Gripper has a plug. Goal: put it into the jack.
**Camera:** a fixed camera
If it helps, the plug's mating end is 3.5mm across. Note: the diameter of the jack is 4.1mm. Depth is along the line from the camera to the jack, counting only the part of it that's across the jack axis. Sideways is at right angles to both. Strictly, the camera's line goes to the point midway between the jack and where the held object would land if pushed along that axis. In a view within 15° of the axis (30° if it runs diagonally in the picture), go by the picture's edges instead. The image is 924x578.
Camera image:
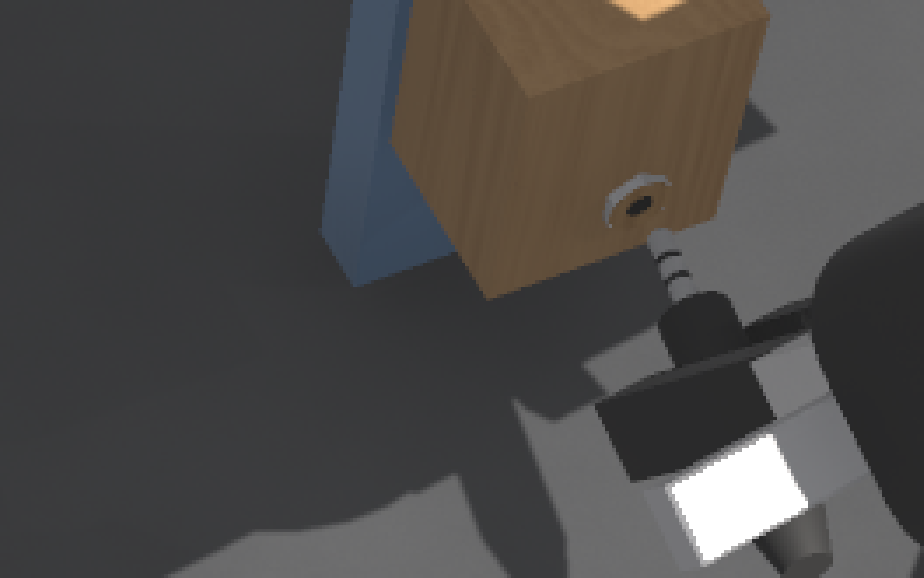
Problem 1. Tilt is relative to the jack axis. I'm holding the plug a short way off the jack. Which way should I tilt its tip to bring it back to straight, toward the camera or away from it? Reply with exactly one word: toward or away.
toward

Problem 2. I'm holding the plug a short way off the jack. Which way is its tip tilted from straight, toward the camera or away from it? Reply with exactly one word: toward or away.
away

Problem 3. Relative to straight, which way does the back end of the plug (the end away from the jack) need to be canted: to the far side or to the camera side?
Far side

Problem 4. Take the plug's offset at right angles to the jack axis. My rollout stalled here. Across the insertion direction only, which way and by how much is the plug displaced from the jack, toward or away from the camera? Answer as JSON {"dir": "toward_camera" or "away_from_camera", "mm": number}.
{"dir": "toward_camera", "mm": 2.4}

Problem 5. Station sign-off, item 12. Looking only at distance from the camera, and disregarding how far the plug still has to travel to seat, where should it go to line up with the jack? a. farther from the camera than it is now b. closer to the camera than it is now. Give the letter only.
a

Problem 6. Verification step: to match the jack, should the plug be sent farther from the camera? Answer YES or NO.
YES

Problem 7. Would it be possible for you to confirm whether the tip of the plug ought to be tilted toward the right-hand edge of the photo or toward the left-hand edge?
It ought to be tilted toward the left-hand edge.

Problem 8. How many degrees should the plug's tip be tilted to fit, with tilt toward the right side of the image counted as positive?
-8°
